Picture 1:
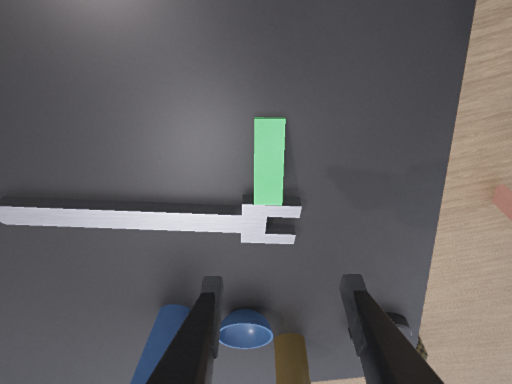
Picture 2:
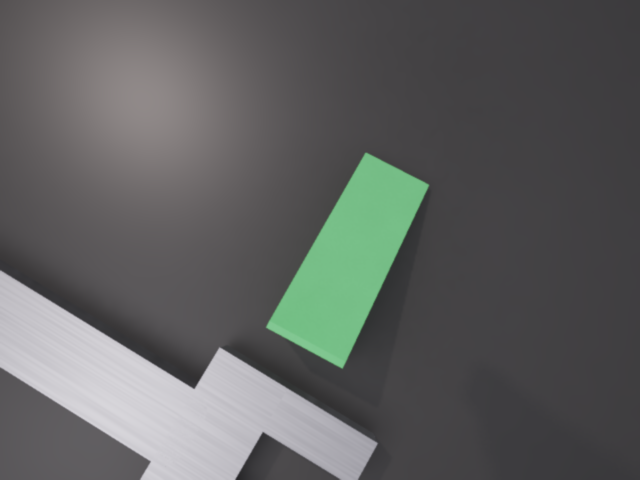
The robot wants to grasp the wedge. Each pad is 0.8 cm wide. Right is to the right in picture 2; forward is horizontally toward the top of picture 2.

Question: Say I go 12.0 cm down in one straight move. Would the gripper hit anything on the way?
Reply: No.
